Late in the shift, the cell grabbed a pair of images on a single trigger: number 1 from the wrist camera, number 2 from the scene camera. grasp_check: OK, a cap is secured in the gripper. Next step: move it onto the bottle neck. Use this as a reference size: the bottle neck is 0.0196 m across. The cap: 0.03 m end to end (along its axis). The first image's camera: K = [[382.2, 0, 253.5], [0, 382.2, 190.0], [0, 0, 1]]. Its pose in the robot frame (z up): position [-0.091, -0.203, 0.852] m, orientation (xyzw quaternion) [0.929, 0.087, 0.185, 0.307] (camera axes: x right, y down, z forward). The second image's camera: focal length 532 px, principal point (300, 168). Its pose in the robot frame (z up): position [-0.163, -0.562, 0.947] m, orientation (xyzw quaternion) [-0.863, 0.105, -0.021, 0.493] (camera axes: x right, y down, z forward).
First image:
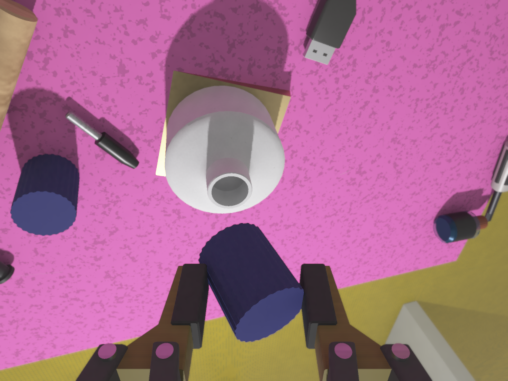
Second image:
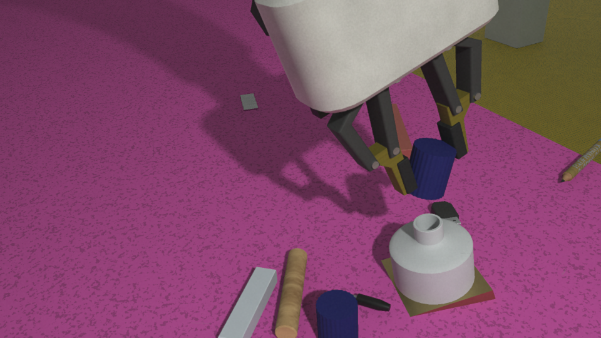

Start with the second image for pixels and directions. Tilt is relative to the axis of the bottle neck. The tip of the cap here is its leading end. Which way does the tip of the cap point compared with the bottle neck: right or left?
Left

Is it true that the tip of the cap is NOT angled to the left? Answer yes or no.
no

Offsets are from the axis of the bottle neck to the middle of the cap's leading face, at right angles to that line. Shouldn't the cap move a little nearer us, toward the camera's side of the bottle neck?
No

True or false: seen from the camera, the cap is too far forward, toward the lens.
True

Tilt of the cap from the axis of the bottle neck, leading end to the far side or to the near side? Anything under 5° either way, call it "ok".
near side
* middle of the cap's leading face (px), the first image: (231, 249)
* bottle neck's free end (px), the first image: (230, 191)
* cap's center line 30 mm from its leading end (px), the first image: (271, 315)
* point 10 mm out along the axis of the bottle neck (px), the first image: (232, 206)
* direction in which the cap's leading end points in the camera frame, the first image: [-0.46, -0.60, 0.65]
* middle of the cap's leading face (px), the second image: (423, 189)
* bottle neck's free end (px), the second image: (427, 222)
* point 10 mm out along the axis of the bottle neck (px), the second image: (426, 210)
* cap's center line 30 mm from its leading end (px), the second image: (435, 147)
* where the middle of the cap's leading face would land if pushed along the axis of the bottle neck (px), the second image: (427, 226)
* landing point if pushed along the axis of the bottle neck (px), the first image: (224, 198)
